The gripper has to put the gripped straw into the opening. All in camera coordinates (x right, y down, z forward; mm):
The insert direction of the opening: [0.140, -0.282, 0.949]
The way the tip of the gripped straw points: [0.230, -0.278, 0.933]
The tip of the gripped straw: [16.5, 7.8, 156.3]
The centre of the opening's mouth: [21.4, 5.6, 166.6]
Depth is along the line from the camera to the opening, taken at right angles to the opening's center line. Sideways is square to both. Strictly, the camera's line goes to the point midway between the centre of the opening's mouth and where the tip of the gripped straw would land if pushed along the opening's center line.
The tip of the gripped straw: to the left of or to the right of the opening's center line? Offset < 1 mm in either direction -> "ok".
Left
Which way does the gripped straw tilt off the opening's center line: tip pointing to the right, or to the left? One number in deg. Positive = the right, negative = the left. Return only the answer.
5
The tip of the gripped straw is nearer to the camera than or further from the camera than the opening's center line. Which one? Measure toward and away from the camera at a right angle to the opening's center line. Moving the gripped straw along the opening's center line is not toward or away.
Nearer
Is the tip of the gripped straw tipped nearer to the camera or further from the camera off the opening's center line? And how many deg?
0 deg
